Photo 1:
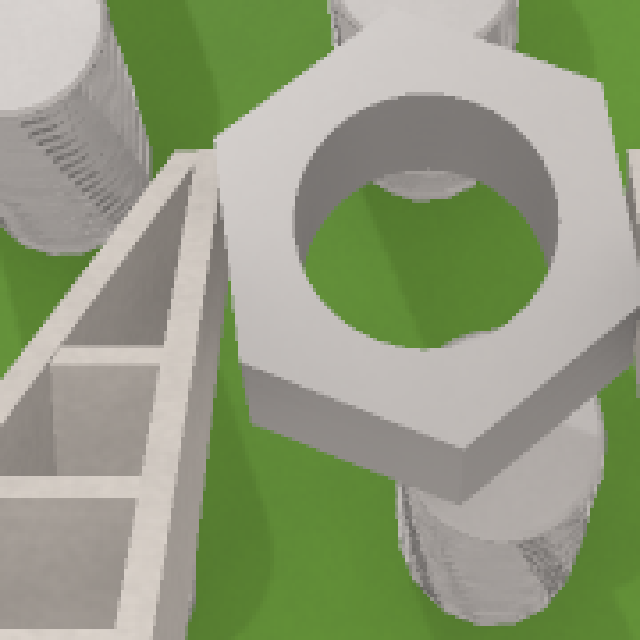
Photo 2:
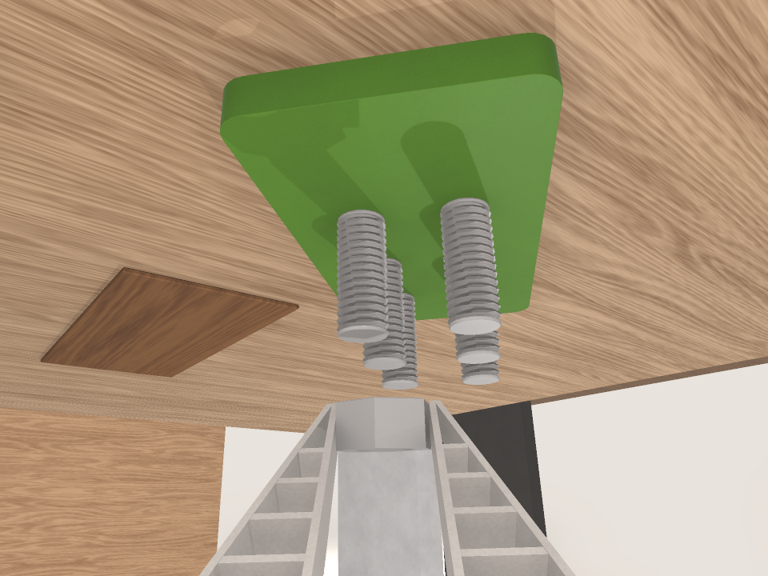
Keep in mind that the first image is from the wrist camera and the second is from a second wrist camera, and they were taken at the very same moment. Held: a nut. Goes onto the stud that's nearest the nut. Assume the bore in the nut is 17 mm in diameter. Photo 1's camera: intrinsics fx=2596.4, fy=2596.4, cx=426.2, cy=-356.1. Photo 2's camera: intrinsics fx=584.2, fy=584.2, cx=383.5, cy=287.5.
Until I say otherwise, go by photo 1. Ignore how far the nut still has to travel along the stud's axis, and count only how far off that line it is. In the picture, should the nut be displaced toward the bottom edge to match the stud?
Yes

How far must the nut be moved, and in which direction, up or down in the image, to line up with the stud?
5.5 mm down

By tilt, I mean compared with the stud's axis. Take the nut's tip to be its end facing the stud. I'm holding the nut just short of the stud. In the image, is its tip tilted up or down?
Down

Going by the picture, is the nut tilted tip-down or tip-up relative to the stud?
tip-down
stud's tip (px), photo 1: [501, 432]
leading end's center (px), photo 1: [425, 288]
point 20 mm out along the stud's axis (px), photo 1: [508, 366]
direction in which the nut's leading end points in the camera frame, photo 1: [0.00, 0.54, 0.84]
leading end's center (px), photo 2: [383, 402]
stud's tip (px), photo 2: [363, 336]
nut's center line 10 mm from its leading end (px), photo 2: [384, 437]
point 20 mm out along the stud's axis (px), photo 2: [363, 403]
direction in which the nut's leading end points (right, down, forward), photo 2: [-0.02, -0.95, 0.31]
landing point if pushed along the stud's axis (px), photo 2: [381, 340]
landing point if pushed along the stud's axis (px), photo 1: [425, 356]

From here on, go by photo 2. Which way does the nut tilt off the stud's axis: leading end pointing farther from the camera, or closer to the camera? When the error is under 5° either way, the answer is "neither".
neither

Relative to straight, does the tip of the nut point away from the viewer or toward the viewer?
toward
